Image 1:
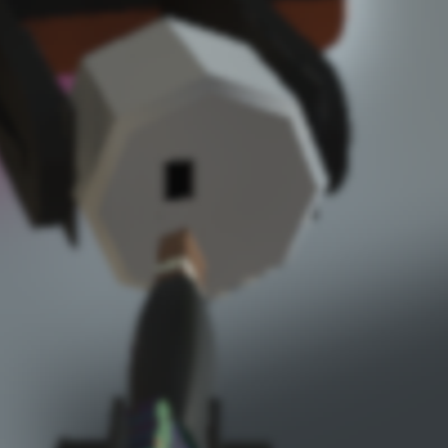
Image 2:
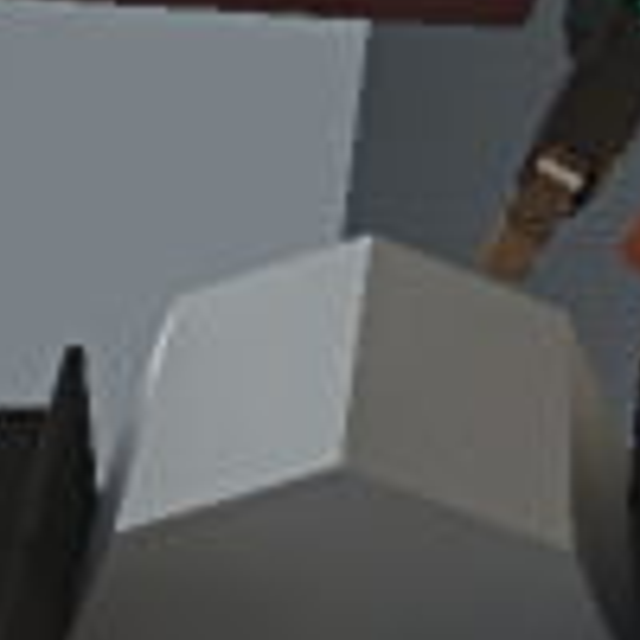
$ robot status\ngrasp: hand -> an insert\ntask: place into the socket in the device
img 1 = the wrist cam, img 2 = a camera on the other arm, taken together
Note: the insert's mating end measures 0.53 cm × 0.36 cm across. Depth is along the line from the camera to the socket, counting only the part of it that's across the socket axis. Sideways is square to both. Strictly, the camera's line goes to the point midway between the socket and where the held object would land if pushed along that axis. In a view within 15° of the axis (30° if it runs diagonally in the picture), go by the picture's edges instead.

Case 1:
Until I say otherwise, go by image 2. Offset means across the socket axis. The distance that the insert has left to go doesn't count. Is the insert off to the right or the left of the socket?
It's off to the right.
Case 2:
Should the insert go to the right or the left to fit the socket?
It should go to the left.
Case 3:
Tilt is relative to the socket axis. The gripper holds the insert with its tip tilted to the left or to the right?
The tip is tilted to the left.
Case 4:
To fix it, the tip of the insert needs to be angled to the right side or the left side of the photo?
It needs to be angled to the right side.
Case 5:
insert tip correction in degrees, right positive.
16
